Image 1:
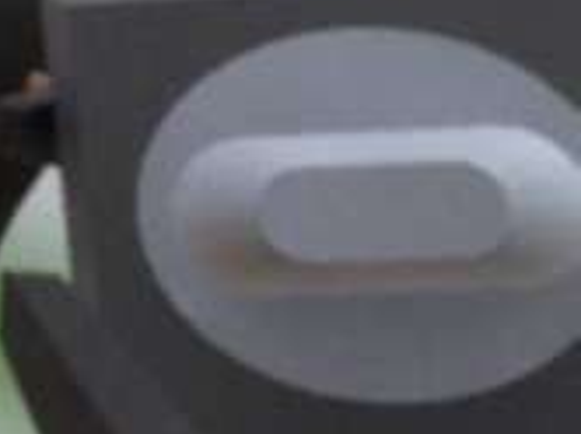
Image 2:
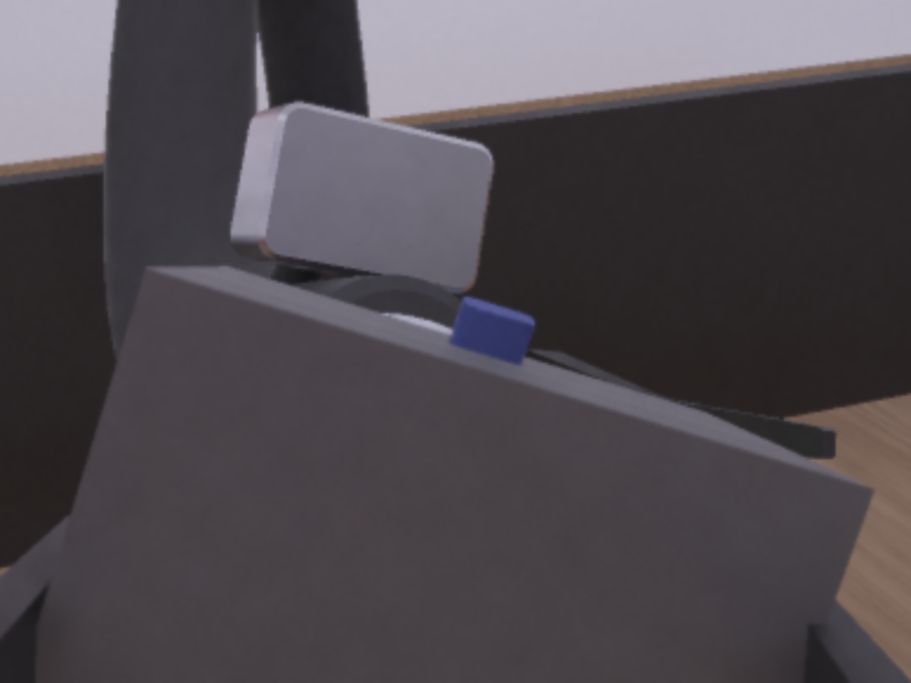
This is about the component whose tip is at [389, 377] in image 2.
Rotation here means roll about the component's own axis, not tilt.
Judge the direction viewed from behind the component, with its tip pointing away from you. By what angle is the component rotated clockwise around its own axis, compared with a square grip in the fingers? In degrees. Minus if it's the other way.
15
